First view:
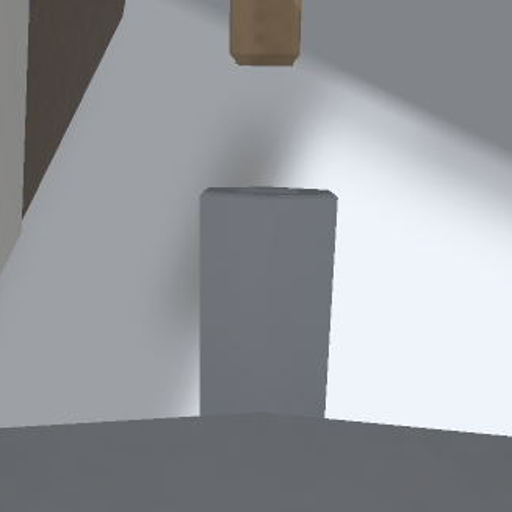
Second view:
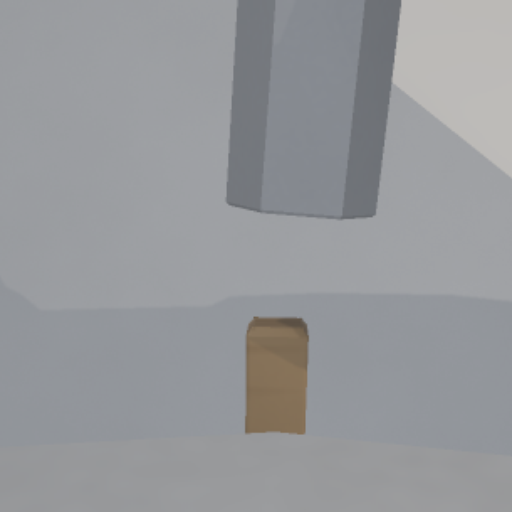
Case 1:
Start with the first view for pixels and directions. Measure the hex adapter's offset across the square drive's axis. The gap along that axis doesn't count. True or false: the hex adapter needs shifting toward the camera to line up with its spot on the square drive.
False
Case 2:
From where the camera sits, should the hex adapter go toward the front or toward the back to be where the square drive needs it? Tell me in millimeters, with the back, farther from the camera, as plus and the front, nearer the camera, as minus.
+2.0 mm
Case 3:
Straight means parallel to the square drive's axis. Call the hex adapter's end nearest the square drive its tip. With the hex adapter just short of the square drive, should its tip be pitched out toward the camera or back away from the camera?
Out toward the camera
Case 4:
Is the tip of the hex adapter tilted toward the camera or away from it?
away
